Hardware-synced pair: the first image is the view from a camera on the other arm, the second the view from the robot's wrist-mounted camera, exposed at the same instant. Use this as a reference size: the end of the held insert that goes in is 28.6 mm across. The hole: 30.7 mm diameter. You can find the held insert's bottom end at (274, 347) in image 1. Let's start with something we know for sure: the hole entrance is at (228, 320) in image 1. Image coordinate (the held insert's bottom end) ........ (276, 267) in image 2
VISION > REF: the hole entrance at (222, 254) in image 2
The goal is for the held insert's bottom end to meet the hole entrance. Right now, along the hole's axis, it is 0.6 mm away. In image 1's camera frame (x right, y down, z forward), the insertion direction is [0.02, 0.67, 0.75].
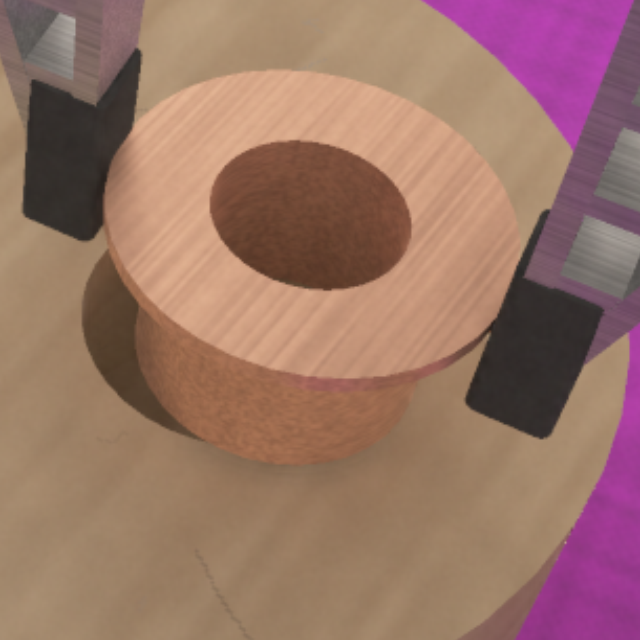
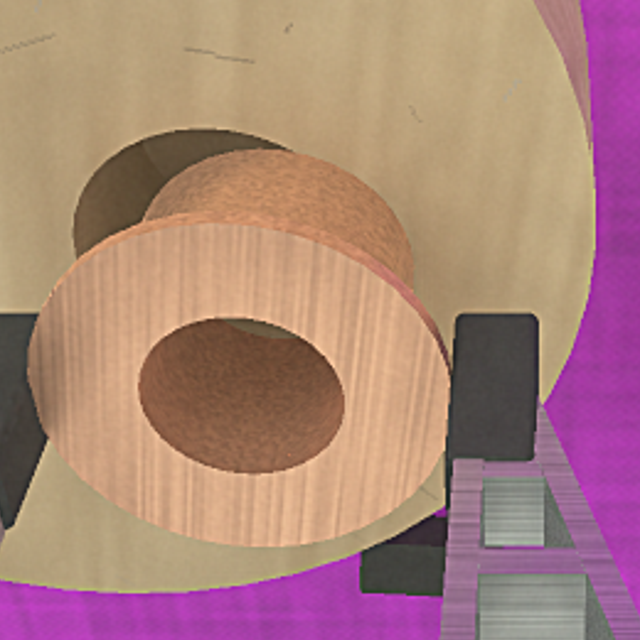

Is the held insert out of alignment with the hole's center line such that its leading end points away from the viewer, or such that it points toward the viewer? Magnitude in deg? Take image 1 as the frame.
Toward, 2 deg

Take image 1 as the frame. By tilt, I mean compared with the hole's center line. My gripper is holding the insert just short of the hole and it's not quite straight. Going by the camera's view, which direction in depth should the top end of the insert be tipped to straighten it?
Toward the camera

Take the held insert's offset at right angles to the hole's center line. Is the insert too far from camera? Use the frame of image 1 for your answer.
No

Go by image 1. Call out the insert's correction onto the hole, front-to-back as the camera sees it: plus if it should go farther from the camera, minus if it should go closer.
+2 mm

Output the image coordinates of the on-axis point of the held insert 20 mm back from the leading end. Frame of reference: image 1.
(308, 220)

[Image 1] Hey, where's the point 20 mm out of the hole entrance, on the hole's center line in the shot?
(254, 198)

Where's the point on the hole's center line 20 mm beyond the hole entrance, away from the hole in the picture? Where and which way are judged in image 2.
(183, 382)

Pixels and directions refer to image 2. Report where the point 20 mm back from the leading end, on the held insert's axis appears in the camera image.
(244, 391)

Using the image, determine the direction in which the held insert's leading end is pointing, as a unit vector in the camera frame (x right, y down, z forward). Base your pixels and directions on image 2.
[0.00, -0.56, 0.83]

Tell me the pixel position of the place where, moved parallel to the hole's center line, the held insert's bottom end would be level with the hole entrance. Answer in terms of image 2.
(277, 263)

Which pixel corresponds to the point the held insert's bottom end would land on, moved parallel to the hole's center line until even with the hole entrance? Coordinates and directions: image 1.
(273, 351)
